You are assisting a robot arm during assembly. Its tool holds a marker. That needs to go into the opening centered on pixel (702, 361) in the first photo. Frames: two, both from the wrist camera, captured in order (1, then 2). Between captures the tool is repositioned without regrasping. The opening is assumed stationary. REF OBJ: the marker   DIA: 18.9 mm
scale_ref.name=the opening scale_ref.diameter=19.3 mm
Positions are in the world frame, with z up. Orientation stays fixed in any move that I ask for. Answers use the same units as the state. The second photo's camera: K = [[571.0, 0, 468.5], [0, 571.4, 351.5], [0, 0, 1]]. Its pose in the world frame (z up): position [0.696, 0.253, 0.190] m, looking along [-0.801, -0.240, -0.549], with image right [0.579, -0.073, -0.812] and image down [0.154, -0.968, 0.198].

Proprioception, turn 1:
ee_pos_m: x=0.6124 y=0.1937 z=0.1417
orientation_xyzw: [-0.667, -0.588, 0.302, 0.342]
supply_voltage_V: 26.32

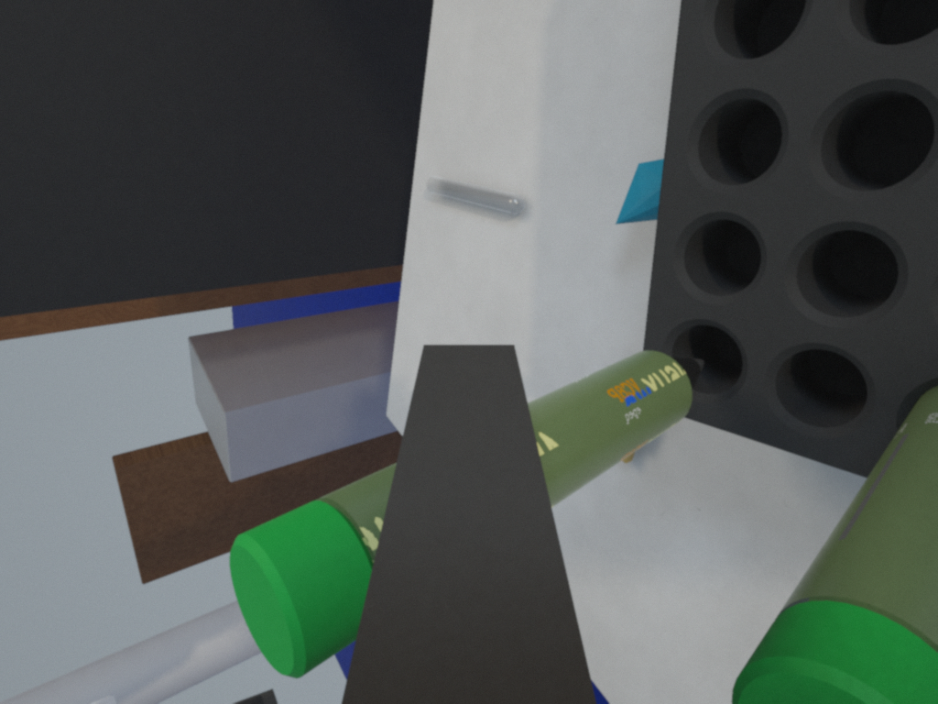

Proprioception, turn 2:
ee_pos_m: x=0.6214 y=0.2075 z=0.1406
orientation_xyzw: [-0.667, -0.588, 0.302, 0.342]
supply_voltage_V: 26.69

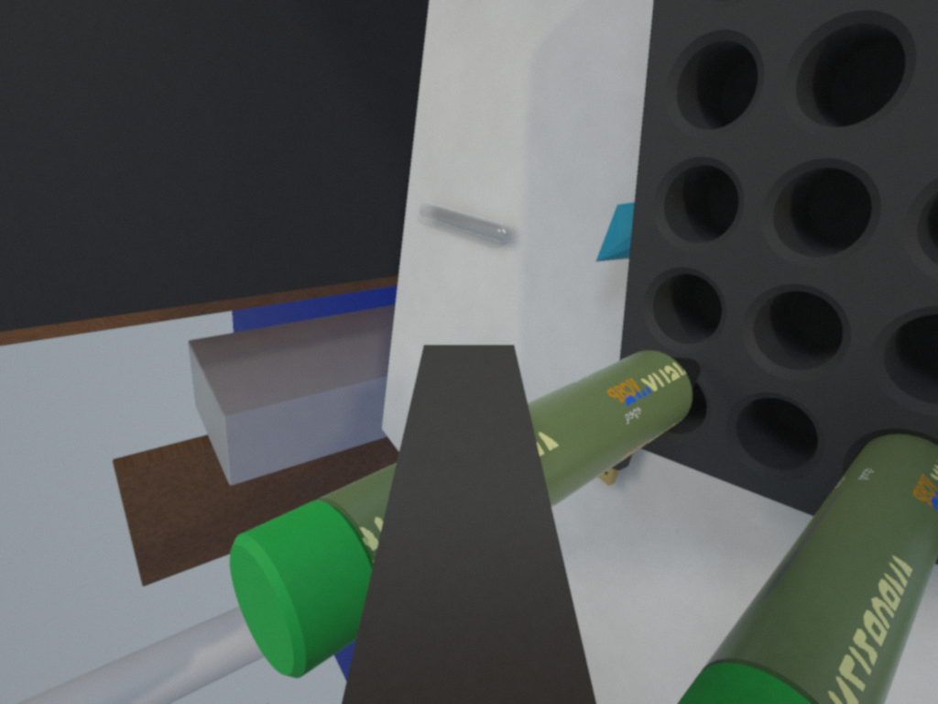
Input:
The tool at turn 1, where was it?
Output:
x=0.6124 y=0.1937 z=0.1417
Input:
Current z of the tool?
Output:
0.1406 m
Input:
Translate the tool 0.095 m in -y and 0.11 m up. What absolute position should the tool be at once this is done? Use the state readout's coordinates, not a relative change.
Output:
x=0.6214 y=0.1125 z=0.2506
